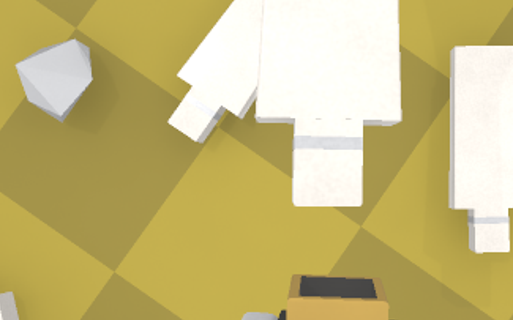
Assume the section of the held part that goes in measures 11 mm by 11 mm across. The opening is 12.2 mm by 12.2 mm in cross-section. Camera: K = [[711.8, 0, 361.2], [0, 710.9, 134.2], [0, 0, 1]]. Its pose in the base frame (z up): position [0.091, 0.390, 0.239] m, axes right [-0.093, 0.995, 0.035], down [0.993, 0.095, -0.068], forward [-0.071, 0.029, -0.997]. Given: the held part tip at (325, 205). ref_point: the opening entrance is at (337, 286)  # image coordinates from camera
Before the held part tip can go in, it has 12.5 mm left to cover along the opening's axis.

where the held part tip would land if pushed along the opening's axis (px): (321, 278)
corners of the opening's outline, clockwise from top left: (301, 276), (372, 278), (377, 298), (298, 295)
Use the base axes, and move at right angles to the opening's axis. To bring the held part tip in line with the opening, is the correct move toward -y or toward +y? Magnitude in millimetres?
+y, 3 mm
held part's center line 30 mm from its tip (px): (328, 29)
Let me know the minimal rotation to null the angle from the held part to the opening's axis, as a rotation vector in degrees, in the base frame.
[-1, 7, -2]
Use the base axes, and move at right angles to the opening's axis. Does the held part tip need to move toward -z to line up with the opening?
no
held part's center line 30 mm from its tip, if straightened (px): (334, 26)
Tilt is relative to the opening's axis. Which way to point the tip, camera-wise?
Away from the camera.
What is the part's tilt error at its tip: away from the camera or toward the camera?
The tip is off by 7° toward the camera.
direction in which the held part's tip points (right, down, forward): [-0.02, 1.00, -0.06]
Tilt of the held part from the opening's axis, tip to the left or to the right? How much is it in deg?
right, 2°
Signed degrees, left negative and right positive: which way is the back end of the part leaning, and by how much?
-2°
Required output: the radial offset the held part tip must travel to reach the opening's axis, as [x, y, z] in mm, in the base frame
[0.4, 2.7, 4.7]
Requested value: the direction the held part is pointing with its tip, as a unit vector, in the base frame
[1.00, 0.08, -0.01]
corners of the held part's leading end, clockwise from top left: (293, 203), (353, 204), (360, 206), (294, 206)
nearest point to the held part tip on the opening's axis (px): (341, 210)
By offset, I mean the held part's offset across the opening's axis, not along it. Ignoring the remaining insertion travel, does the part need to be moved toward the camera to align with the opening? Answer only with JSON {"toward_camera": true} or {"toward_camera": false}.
{"toward_camera": true}
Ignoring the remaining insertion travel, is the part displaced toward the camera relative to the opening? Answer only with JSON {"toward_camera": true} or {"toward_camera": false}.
{"toward_camera": false}
